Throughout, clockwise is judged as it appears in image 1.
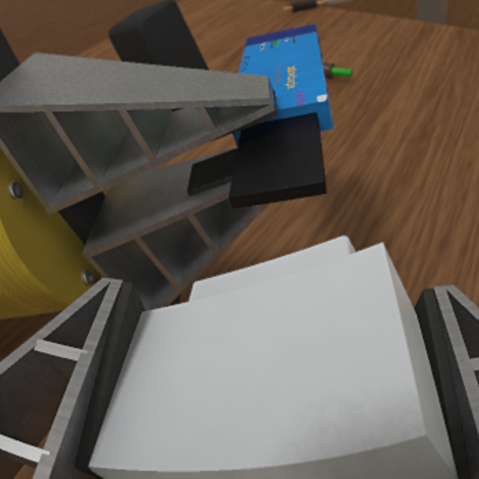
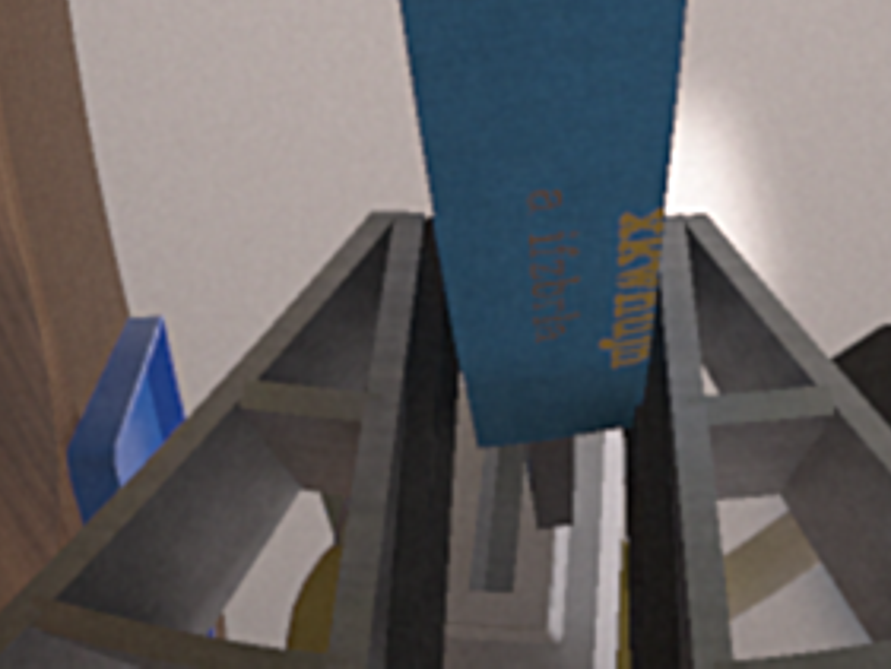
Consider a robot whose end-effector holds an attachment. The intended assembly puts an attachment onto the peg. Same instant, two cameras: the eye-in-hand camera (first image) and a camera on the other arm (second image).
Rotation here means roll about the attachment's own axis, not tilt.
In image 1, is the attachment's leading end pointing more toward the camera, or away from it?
away
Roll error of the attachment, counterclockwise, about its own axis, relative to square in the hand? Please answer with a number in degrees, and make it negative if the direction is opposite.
26
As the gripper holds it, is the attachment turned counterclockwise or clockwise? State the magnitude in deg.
counterclockwise, 26 deg
